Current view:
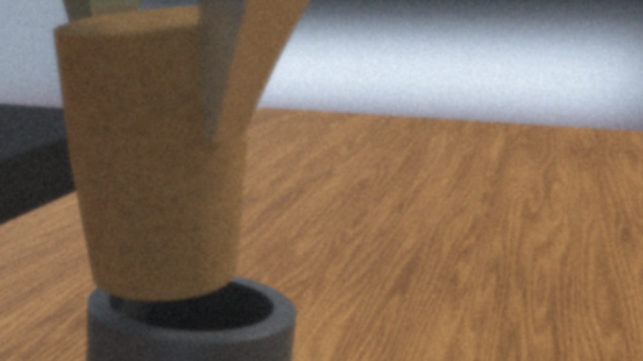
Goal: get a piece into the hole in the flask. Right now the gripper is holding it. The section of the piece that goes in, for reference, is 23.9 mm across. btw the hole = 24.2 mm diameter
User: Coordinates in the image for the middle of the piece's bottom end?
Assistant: (163, 271)

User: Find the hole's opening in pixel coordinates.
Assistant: (190, 301)

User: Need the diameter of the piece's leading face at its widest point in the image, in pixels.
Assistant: 144 px

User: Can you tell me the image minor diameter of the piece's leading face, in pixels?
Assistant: 53 px

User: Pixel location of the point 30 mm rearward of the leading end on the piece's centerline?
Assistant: (152, 60)

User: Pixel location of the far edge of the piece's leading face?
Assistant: (165, 247)

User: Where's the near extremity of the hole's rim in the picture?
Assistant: (189, 331)

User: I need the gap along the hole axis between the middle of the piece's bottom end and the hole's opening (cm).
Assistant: 0.5 cm

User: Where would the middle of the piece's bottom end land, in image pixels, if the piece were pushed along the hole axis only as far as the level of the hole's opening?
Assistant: (162, 303)

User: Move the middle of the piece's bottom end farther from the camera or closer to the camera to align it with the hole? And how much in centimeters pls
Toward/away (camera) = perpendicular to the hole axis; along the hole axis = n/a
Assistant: Farther, 0.2 cm

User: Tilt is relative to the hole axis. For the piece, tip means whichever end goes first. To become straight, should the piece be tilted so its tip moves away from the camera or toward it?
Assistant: It should be tilted so its tip moves toward the camera.

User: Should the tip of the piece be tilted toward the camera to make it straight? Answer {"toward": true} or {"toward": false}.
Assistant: {"toward": true}
